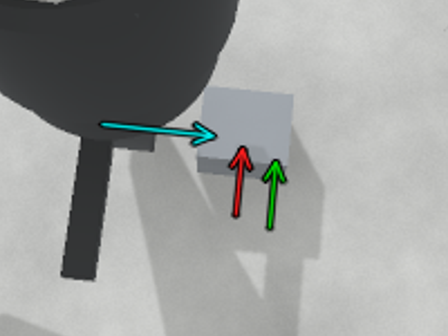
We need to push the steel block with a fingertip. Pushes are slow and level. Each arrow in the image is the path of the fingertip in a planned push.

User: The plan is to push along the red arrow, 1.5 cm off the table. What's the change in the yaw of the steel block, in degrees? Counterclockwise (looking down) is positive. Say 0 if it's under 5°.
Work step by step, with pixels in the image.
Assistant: The push goes from (235, 215) to (242, 149).
In the image, it goes mostly up.
The center of mass is at (244, 134).
The push's line passes through the center of mass.
Pushing up, through the center of mass, slides it with almost no turn.
Answer: 0
